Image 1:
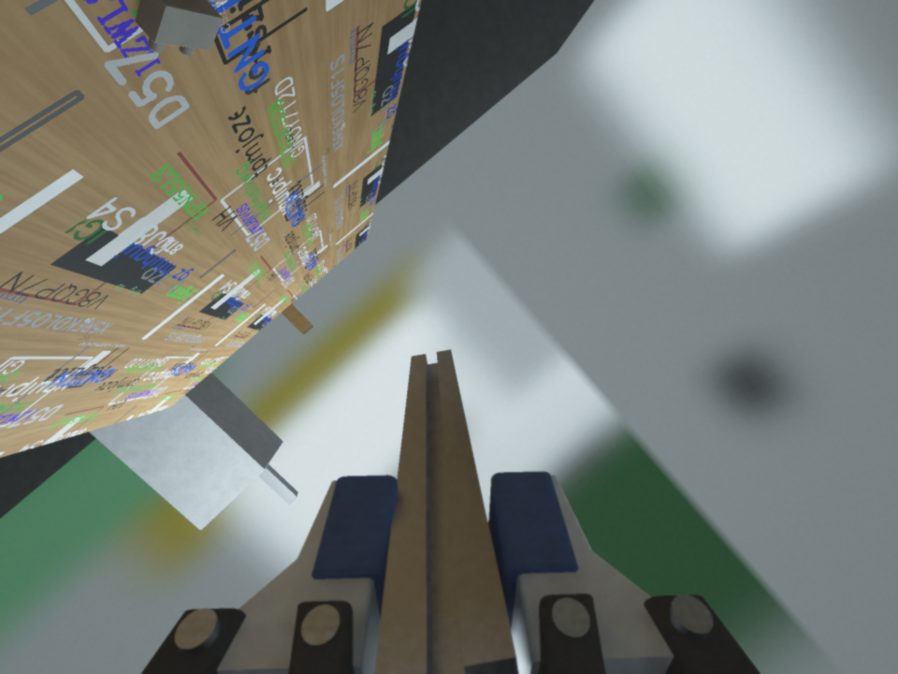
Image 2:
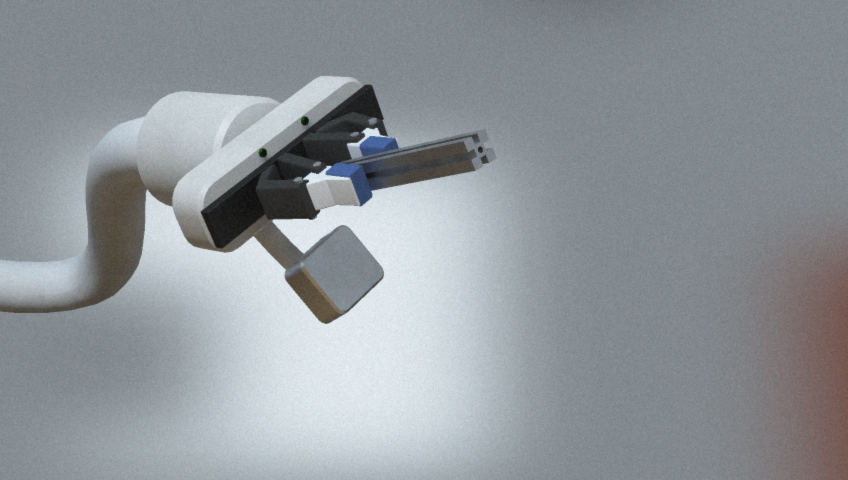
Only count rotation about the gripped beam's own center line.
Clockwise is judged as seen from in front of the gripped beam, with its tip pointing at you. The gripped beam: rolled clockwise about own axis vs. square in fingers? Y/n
yes
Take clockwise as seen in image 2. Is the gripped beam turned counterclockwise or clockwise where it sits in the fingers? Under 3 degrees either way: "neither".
clockwise
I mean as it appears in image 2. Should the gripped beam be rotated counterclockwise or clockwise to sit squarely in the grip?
counterclockwise
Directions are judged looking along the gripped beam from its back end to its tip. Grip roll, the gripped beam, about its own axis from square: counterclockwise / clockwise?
counterclockwise
